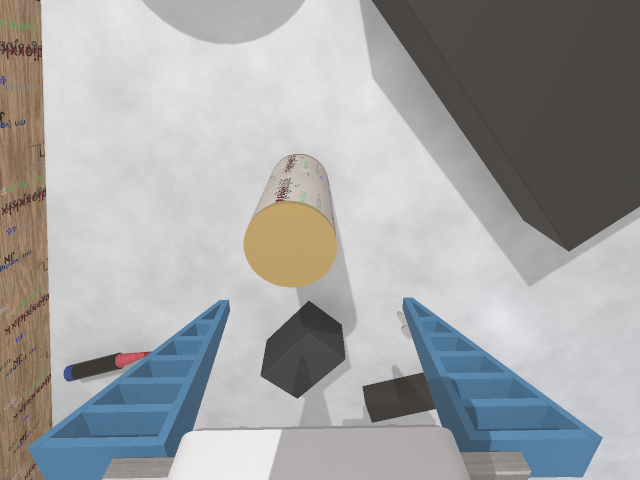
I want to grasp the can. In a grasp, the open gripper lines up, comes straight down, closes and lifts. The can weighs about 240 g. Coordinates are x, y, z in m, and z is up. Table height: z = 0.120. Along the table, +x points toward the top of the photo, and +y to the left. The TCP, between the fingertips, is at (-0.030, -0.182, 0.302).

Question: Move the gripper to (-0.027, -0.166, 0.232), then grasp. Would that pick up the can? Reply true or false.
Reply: true
